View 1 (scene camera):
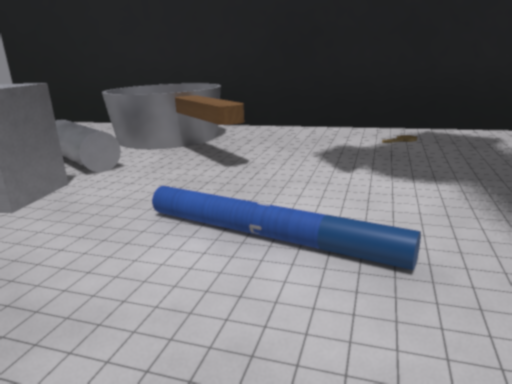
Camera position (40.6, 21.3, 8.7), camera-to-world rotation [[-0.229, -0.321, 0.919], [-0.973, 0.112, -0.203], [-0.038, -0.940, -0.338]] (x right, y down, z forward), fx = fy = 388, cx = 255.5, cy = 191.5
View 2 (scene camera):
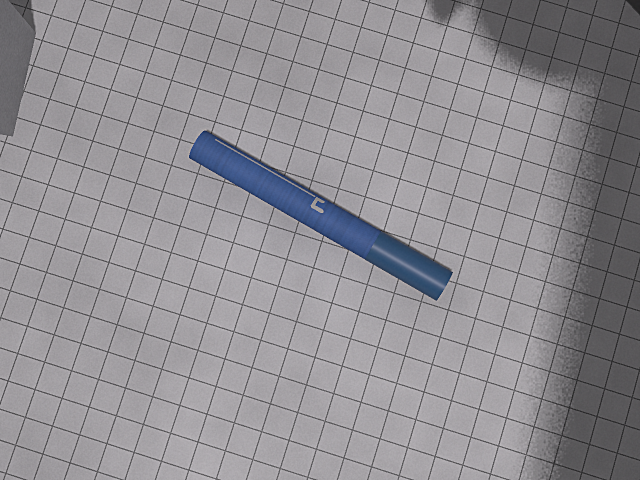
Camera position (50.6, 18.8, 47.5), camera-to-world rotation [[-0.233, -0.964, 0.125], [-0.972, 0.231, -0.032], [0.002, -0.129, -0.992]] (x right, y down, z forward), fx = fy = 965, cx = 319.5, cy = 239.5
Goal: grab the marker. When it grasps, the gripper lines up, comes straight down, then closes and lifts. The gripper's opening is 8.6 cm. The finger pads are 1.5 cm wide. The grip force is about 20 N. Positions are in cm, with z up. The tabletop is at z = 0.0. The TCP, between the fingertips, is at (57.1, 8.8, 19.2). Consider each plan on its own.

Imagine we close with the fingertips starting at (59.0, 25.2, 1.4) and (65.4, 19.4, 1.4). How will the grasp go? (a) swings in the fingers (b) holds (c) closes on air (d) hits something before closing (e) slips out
e

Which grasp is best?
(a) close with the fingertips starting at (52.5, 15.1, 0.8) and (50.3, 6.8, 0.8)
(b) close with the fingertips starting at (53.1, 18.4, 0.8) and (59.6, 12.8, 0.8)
(b)

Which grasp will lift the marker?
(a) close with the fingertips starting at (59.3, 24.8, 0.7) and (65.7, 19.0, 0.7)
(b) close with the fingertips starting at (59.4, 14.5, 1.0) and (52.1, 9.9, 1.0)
(a)

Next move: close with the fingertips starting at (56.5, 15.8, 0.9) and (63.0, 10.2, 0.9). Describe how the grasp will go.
A finger hits the marker on the way in.

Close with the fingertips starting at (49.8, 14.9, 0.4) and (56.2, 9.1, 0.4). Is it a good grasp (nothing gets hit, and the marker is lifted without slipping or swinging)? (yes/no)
yes

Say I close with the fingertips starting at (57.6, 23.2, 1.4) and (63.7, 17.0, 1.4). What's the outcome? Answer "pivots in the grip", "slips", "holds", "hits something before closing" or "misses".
slips
